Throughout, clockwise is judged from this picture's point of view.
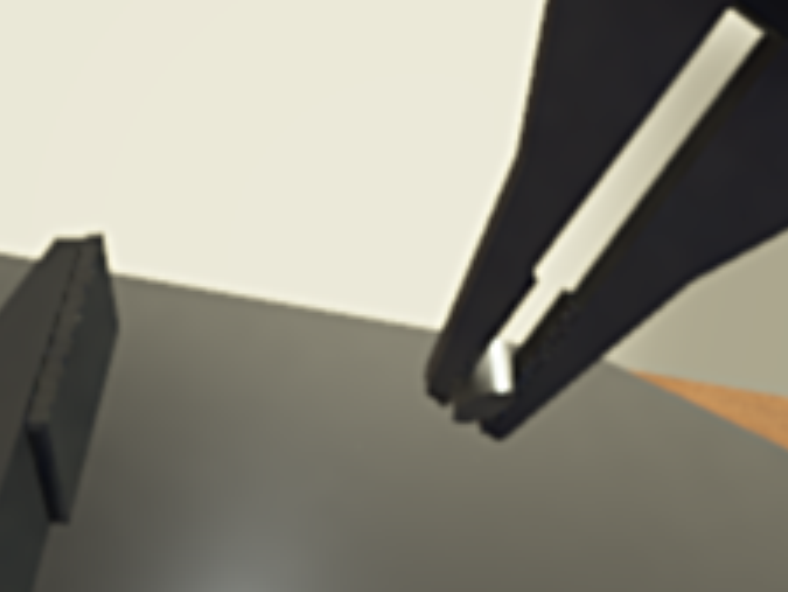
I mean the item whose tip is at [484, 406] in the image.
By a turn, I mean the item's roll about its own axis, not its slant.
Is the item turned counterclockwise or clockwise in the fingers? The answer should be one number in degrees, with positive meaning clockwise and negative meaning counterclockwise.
31
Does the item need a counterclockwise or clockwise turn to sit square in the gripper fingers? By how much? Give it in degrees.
Counterclockwise, 31°
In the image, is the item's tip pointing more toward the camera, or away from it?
Toward
